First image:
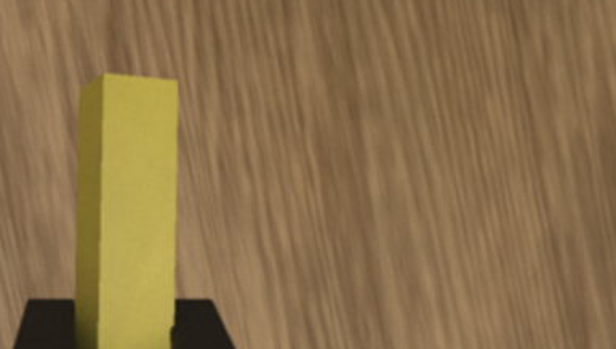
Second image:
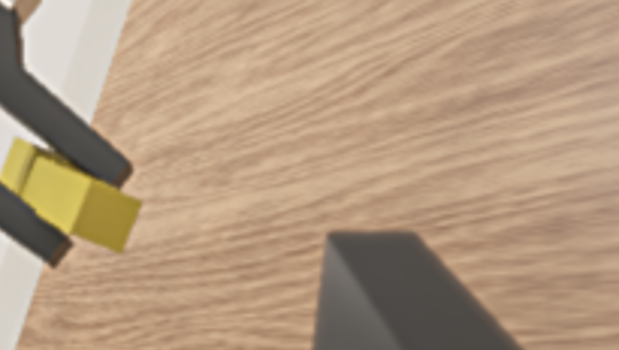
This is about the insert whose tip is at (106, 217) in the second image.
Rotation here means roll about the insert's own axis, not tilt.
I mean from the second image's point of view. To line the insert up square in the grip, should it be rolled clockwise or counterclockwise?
Clockwise
